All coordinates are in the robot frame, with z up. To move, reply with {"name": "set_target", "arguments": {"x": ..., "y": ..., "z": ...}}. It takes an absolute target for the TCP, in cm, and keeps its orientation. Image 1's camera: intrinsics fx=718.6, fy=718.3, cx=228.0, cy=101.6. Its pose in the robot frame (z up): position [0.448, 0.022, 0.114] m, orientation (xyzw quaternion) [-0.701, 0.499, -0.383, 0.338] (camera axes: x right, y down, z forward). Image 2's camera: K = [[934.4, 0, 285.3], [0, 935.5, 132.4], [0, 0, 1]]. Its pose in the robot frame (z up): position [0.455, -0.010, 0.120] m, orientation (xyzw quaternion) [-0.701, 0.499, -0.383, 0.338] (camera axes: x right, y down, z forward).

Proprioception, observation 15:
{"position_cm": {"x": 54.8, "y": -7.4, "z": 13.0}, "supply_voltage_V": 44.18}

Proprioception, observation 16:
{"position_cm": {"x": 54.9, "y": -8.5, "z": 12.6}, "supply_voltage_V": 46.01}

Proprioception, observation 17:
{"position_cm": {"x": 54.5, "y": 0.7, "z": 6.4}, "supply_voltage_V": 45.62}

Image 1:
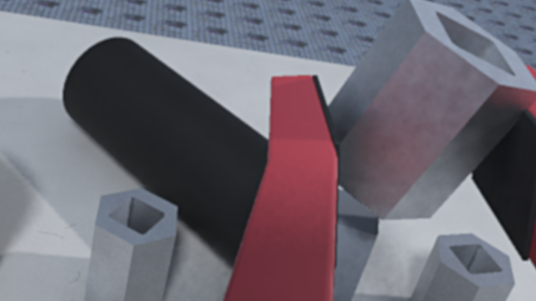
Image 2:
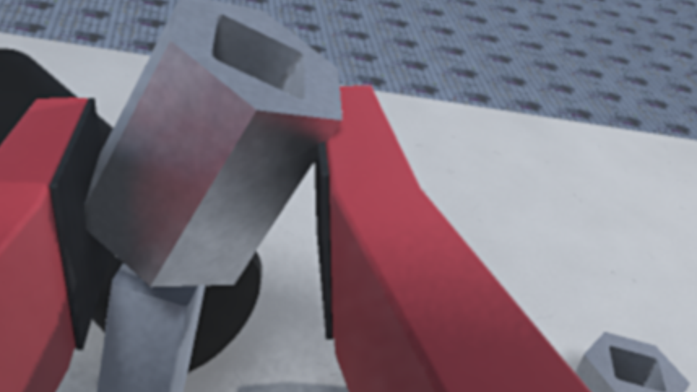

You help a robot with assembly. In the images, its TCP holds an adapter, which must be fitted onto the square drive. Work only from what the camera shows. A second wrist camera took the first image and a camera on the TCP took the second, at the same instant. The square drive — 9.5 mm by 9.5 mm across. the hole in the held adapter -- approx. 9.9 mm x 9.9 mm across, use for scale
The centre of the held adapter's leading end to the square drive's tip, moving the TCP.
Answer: {"name": "set_target", "arguments": {"x": 55.0, "y": 0.7, "z": 5.4}}
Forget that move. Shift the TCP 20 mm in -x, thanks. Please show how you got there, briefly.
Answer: Now at {"x": 54.5, "y": 0.7, "z": 6.4}
Move by {"x": -2.0, "y": 0.0, "z": 0.0}
x: 54.5 - 2.0 = 52.5
y: 0.7 + 0.0 = 0.7
z: 6.4 + 0.0 = 6.4
So: {"name": "set_target", "arguments": {"x": 52.5, "y": 0.7, "z": 6.4}}
